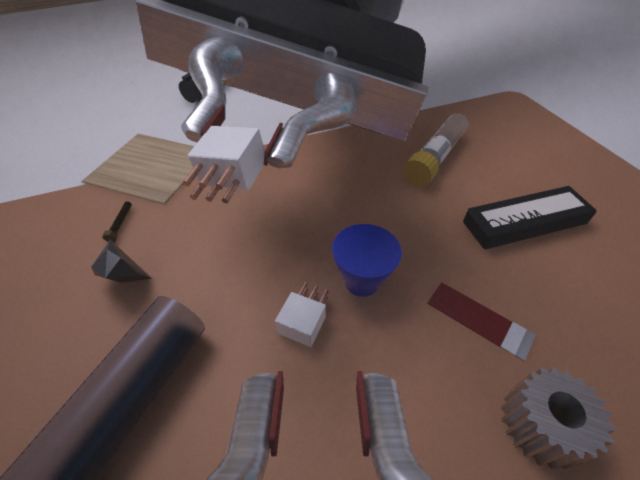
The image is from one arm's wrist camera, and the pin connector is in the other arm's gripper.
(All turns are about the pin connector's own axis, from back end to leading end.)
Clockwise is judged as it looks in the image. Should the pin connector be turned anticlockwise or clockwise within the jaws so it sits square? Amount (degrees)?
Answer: Clockwise, 19°
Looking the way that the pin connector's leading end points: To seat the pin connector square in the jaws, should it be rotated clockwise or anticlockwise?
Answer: Anticlockwise
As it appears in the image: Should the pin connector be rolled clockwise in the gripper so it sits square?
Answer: Yes
